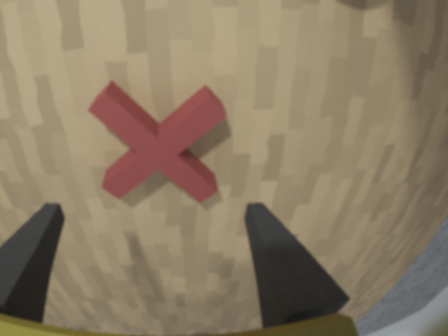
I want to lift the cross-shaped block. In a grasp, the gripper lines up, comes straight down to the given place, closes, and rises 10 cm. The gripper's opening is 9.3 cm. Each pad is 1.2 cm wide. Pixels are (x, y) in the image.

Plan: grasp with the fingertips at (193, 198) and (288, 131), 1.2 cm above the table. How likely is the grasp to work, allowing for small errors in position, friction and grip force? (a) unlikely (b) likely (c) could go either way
c
